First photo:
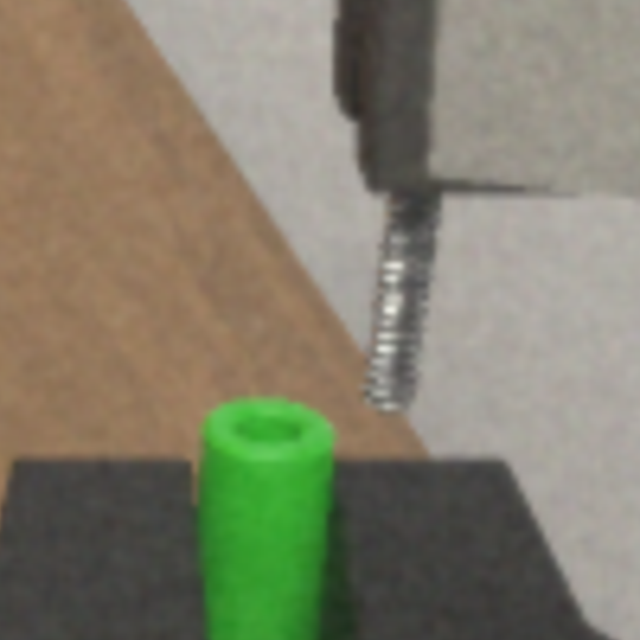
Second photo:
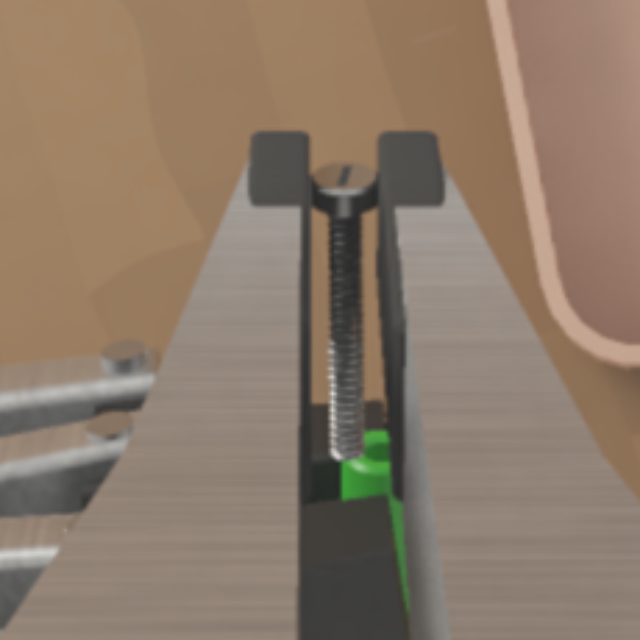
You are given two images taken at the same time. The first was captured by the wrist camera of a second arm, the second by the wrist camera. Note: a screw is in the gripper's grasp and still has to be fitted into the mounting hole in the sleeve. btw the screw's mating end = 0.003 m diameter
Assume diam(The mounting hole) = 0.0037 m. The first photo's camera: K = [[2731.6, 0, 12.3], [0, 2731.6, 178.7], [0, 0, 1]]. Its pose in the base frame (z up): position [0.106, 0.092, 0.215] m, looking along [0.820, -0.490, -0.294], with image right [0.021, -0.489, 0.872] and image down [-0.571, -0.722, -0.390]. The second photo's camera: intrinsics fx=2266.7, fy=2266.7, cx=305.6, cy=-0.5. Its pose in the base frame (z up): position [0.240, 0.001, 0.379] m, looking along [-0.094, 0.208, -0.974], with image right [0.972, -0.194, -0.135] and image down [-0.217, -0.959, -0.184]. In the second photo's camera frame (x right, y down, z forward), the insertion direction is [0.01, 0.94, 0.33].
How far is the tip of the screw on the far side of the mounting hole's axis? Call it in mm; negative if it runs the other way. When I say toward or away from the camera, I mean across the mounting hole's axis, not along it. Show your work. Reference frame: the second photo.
The second photo: tip at (347, 452), mounting hole at (383, 449)
The first photo: tip at (387, 402), mounting hole at (268, 424)
Let g be the gap along the axis, d the offset away from the second photo's camera, and s the offset to the right in the second photo
s ≈ -3.1 mm
In the second photo it looks -0.3 mm out along the axis: 0.86 g + 0.5 d = -0.3
In the first photo it looks 6.1 mm across the axis (right is positive): -1.0 d - 0.09 s = 6.1
Solving: g = 3.0 mm, d = -5.8 mm
=> -5.8

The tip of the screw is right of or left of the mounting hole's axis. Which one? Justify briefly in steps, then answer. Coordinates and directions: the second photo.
Tip at (347, 452), mounting hole at (383, 449)
Gap along the axis ≈ 3.1 mm
Pushed straight in, it lands at (347, 484)
Its miss has a component of 35.8 px left
Scale that way ≈ 11.6 px/mm
Offset = 35.8 / 11.6 = 3.1 mm
=> Left

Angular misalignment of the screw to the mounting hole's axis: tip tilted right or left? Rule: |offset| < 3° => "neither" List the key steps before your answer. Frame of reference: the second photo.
Tip at (347, 452)
20 mm back along its center line: (345, 242)
If it were straight, that would be at (347, 237)
The difference has a component of 2.2 px left
At about 12.27 px/mm, that's 2.2 / 12.27 = 0.2 mm
Its rear end leans asin(0.2 / 20) = 1° that way, so its tip points right
=> neither
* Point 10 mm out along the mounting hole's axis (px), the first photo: (279, 254)
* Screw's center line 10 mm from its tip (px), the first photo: (411, 227)
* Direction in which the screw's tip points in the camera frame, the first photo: [-0.07, 0.92, 0.38]
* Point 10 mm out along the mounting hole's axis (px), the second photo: (384, 346)
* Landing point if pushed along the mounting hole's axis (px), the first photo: (383, 454)
